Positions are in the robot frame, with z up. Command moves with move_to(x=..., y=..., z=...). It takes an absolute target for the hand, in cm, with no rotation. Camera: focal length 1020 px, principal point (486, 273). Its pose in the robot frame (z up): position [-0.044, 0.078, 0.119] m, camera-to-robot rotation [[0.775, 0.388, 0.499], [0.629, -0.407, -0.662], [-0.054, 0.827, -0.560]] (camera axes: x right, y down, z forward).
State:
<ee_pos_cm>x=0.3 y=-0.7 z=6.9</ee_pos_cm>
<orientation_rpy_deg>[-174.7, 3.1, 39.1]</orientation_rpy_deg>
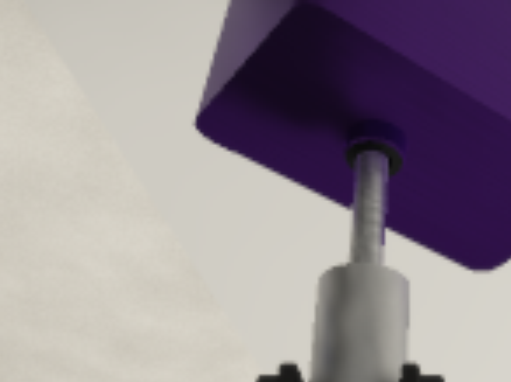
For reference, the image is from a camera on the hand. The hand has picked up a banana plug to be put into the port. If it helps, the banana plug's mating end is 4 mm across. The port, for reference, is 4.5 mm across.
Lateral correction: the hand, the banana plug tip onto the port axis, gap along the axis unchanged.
move_to(x=0.4, y=-0.8, z=6.9)
